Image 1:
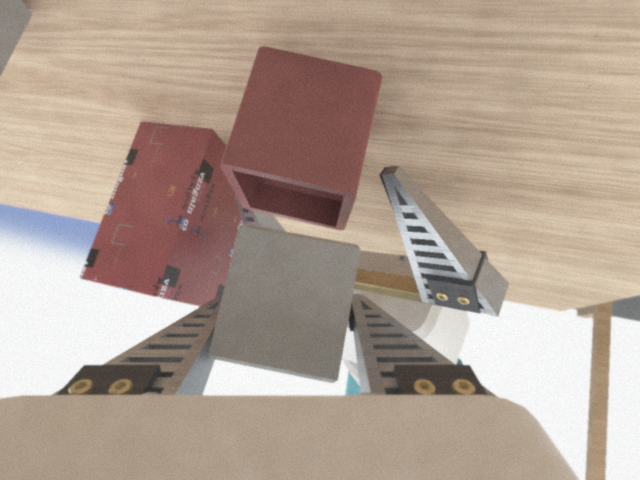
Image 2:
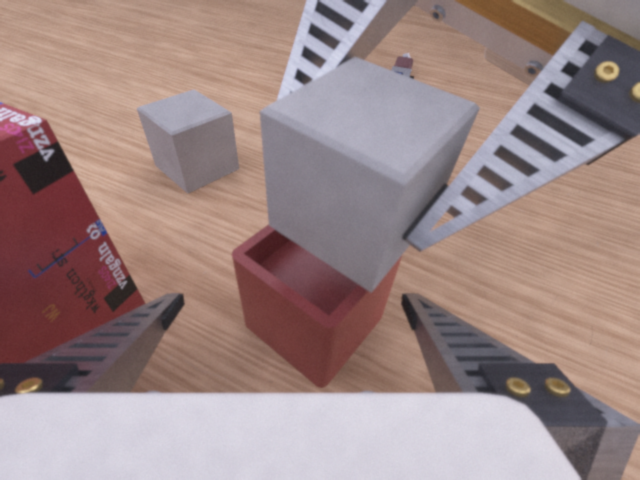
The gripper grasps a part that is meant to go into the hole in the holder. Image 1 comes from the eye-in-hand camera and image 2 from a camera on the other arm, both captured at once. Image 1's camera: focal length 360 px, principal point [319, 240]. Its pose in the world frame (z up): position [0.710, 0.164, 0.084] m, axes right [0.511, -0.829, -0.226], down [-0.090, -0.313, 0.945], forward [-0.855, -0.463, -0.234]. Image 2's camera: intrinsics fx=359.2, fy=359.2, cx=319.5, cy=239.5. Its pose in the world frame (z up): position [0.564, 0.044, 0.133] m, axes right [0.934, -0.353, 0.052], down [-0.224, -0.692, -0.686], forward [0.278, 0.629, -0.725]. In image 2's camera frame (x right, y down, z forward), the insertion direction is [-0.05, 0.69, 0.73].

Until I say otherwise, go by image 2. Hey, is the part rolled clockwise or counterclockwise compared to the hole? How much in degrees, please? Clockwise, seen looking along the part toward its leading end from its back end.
counterclockwise, 1°

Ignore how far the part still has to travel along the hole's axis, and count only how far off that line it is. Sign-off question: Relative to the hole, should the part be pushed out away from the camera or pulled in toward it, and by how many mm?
Out away from the camera, 0.9 mm

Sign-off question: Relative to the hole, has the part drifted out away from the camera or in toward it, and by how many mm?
In toward the camera, 0.9 mm

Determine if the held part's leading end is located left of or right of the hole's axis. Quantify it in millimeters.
right, 9.3 mm

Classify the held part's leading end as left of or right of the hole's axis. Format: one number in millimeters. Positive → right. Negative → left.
9.3

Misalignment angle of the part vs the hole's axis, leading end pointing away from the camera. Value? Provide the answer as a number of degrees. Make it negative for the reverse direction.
4

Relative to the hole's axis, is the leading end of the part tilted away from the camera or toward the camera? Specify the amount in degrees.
away, 4°
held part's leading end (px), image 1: [303, 244]
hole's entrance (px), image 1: [290, 202]
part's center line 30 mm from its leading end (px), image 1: [285, 335]
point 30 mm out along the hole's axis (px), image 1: [269, 284]
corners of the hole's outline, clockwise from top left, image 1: [231, 170], [344, 195], [336, 227], [250, 207]
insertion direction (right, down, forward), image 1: [0.23, -0.95, 0.23]
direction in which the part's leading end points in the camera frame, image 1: [0.19, -0.96, 0.19]
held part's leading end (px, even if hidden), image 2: [352, 223]
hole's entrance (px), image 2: [320, 250]
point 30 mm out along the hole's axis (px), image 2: [325, 177]
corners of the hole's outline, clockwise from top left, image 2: [243, 253], [313, 200], [393, 247], [329, 315]
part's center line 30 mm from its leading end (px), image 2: [368, 137]
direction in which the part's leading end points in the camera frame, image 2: [-0.05, 0.64, 0.77]
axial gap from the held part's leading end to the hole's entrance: 14.9 mm
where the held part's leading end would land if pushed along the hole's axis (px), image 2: [347, 255]
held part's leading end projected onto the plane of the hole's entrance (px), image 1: [313, 203]
